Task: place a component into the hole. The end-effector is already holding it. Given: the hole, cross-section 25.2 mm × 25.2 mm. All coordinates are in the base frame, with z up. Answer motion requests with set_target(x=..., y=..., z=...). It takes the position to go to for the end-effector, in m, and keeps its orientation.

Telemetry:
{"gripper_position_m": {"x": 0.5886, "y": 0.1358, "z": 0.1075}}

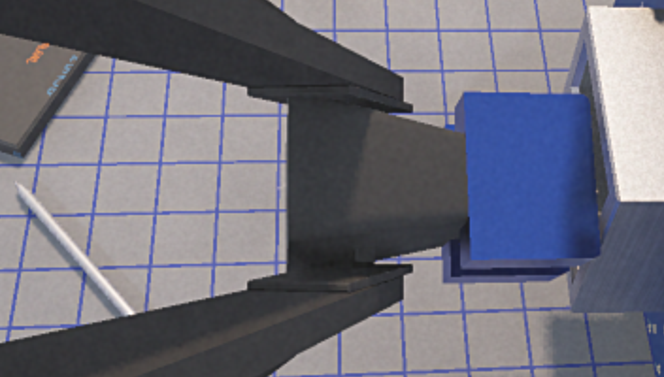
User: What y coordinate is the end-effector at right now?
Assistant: 0.1358 m

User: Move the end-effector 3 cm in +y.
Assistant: set_target(x=0.5886, y=0.1658, z=0.1075)
